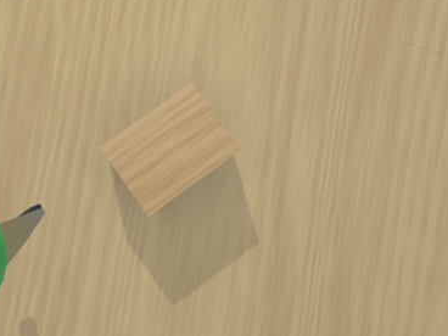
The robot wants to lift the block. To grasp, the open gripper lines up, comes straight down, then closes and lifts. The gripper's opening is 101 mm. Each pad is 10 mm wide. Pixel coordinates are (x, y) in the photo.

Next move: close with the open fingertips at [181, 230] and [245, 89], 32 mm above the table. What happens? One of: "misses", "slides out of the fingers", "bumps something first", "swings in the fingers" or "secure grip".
slides out of the fingers
